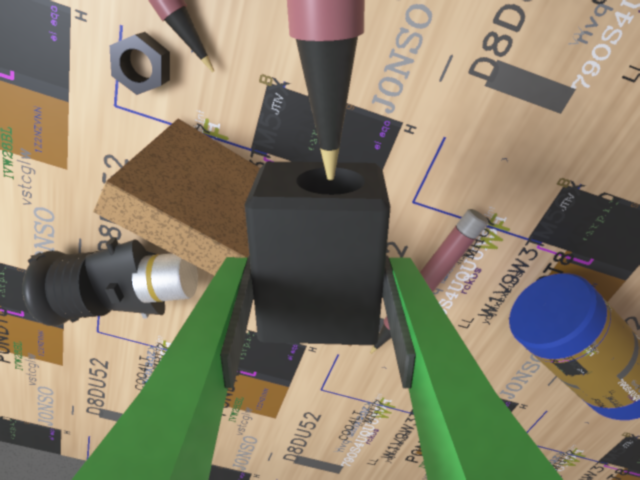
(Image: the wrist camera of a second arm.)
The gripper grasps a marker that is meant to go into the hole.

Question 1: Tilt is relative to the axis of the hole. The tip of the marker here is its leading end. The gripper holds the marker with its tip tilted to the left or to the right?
The tip is tilted to the right.
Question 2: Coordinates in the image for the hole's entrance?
(330, 180)
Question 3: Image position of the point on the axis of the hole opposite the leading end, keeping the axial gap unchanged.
(330, 163)
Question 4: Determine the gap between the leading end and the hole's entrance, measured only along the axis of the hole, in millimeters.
4.5 mm
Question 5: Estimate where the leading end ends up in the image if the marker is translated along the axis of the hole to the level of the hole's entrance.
(330, 195)
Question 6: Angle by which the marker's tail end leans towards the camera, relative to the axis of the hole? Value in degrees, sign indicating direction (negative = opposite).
4
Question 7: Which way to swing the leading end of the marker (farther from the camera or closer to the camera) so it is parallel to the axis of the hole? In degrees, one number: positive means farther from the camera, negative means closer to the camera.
-4
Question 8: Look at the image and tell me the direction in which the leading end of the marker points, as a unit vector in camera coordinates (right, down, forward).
[0.04, 0.82, 0.57]
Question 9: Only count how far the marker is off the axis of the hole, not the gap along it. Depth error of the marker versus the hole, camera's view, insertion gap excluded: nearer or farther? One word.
nearer
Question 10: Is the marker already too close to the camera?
Yes
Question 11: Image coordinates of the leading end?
(330, 178)
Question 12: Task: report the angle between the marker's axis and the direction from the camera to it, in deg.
63°
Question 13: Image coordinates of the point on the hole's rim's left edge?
(296, 179)
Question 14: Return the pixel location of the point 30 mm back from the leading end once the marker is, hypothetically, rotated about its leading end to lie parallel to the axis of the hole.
(332, 39)
